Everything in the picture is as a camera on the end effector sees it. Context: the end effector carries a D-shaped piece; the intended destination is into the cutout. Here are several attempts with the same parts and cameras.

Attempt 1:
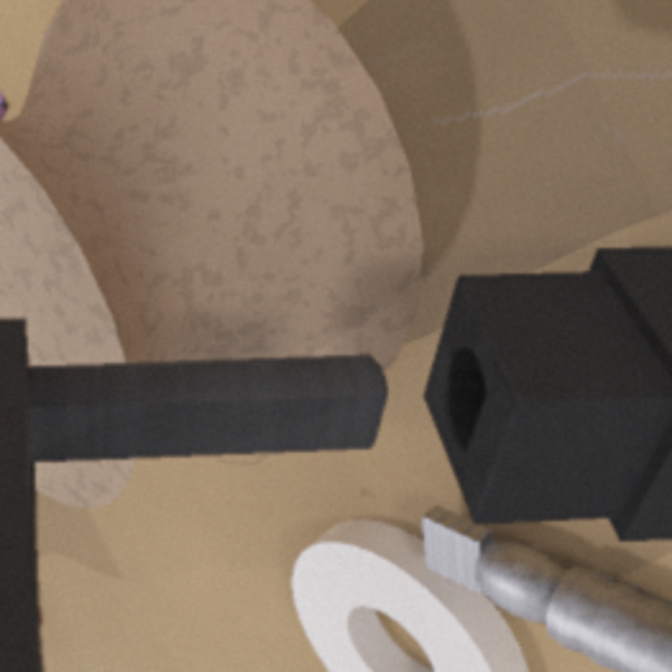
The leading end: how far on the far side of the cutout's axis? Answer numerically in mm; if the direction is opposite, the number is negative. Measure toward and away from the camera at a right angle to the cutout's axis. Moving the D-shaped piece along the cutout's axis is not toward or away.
0.0
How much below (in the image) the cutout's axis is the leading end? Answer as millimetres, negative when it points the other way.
0.0
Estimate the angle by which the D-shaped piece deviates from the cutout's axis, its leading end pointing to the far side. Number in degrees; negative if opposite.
0
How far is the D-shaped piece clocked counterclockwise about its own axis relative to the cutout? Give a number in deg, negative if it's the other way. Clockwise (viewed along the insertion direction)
0
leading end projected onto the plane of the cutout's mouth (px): (464, 398)
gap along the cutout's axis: 10.7 mm

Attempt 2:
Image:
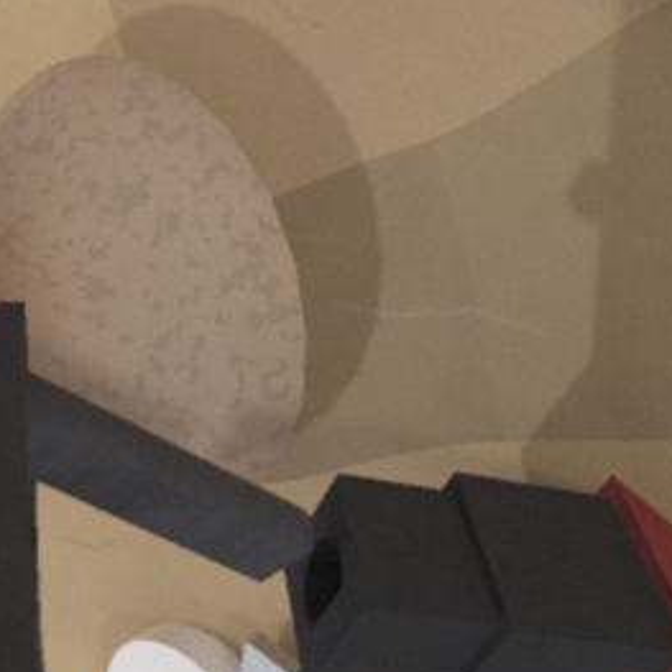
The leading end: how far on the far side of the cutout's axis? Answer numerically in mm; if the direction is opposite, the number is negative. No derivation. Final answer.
-3.1
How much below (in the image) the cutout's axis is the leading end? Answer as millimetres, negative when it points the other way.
-3.7
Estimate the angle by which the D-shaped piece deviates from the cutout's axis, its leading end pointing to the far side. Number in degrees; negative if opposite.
15
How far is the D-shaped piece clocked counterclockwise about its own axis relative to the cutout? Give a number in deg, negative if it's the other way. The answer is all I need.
-4
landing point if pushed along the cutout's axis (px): (332, 555)
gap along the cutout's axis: 6.7 mm

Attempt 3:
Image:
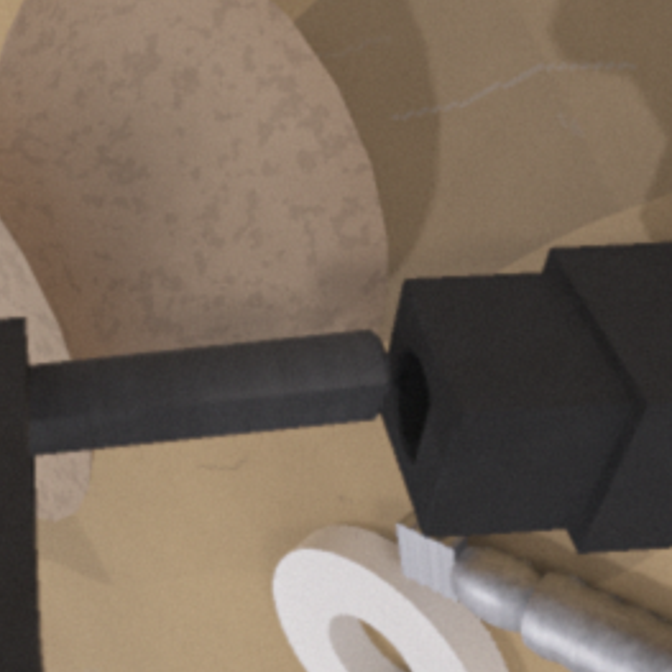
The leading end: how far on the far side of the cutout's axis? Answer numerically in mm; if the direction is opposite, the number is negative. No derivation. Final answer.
1.6
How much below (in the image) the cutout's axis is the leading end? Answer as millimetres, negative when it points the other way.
-3.7
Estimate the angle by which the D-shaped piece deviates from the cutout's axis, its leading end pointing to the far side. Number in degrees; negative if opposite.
-3
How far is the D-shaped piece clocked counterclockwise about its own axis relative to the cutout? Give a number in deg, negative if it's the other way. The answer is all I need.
-16
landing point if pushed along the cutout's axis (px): (404, 375)
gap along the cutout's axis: 2.8 mm

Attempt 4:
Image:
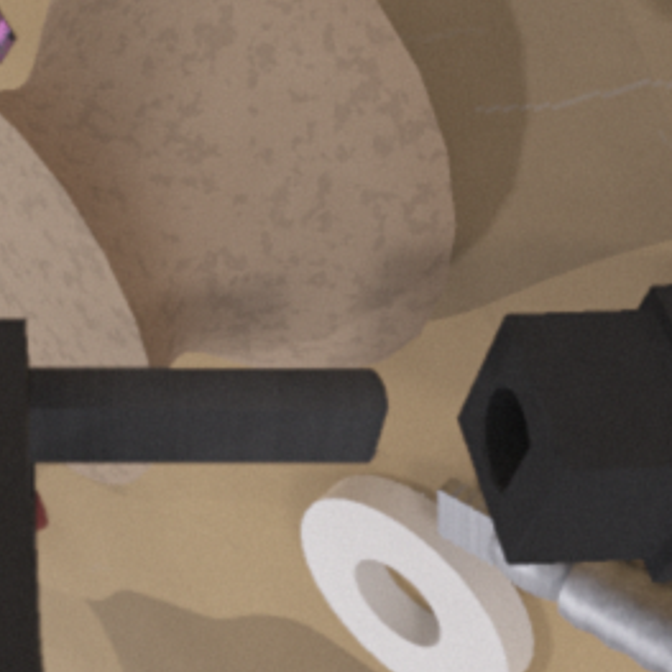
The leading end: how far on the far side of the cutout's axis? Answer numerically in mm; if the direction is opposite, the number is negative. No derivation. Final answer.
2.3
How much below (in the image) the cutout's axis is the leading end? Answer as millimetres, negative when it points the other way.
-3.5
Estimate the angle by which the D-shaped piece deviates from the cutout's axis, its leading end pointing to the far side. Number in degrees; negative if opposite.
0
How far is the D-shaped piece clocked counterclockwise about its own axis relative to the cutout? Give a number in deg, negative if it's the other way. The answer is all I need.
8
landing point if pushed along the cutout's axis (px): (492, 411)
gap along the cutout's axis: 14.1 mm

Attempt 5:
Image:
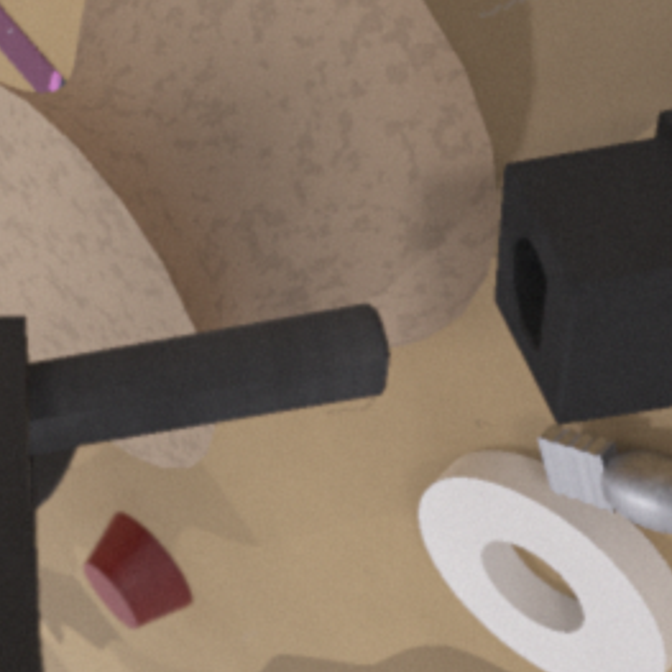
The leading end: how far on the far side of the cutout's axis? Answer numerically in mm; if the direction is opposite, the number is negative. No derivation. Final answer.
0.4
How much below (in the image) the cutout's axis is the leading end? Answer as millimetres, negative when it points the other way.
3.8
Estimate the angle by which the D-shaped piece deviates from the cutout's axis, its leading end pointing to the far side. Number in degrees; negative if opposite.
-1
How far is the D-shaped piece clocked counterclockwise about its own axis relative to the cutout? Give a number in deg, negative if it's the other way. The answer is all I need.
-18
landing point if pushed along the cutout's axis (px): (534, 326)
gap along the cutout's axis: 17.0 mm

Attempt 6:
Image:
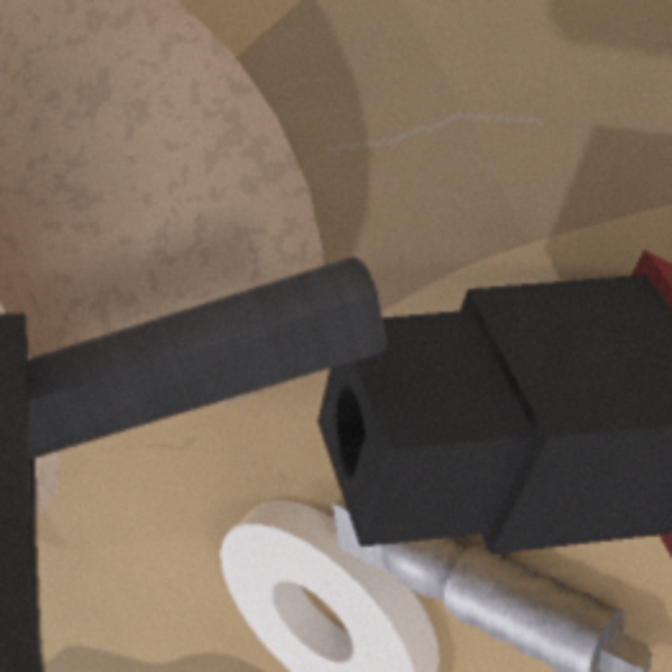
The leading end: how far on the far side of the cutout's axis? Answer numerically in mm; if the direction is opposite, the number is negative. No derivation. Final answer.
-20.1
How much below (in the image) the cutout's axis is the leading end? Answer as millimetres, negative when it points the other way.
-15.5
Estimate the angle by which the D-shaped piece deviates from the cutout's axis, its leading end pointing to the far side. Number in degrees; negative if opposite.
-13
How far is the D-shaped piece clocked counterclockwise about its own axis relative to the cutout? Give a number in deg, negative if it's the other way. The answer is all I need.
4
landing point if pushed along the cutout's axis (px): (389, 301)
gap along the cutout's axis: 1.7 mm

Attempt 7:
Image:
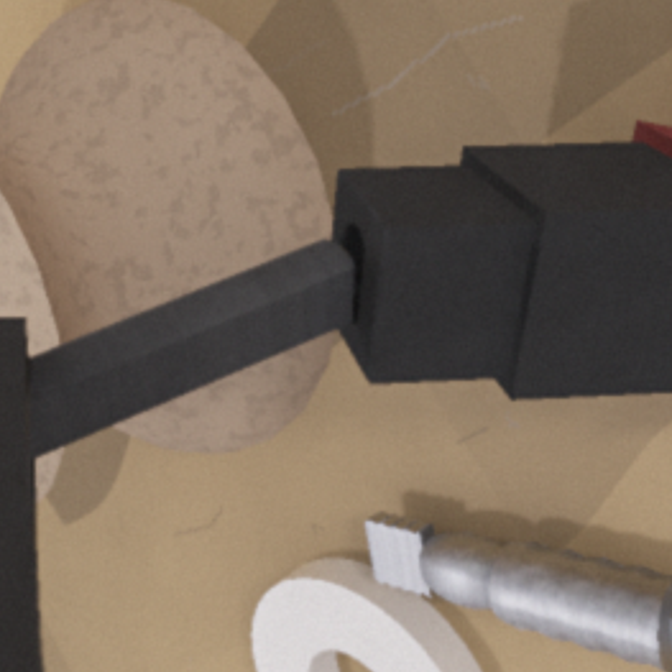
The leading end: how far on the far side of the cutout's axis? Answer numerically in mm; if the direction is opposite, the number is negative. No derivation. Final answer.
-1.8
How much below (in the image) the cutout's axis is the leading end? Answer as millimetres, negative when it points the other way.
0.8
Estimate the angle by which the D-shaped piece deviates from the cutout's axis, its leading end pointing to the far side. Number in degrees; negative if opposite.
10
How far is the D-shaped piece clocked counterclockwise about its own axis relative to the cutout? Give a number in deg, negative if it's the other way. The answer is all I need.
-15
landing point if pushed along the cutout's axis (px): (355, 278)
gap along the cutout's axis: 1.6 mm

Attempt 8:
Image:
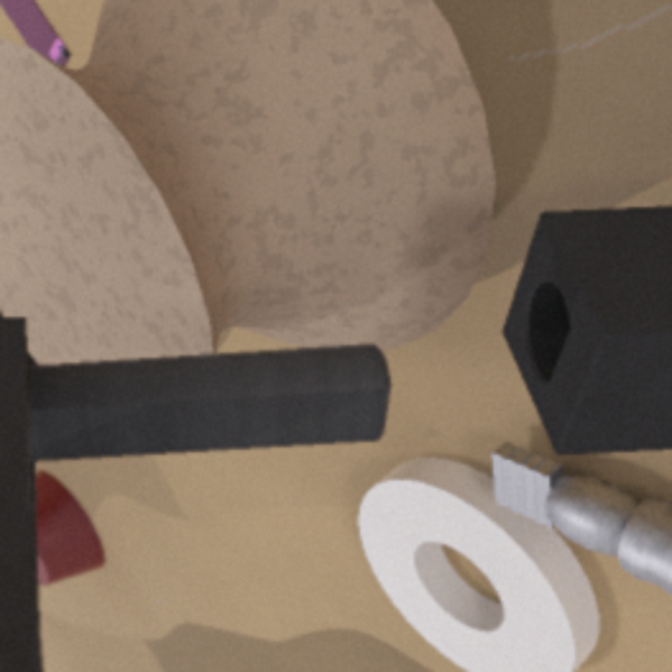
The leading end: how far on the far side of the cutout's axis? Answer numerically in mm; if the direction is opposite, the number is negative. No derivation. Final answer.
-6.2
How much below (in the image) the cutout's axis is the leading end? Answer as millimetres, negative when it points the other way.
6.1
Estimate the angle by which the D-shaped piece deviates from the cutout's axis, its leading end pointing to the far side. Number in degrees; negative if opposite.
-3
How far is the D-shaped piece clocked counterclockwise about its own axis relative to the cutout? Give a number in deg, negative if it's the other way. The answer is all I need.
0
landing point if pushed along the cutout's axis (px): (574, 383)
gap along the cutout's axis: 22.1 mm
